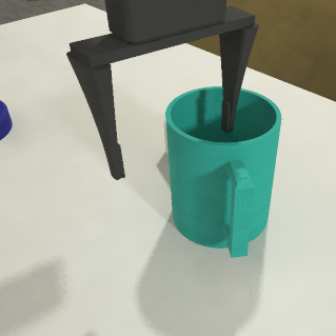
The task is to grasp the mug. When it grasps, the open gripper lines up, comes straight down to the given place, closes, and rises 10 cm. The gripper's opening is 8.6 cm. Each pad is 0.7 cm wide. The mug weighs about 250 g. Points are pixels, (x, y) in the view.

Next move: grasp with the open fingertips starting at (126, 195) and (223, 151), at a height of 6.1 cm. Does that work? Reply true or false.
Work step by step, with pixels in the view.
Way in: clear.
The fingers overlap it by 3.7 cm from their tips.
Width at the pads: 0.4 cm
Once gripped, the pads press on it head-on.
Weight: about 250 g
Center of mass: (223, 179), 3.7 cm horizontally from the middle of where it's gripped
The pads can hold that.
Answer: true
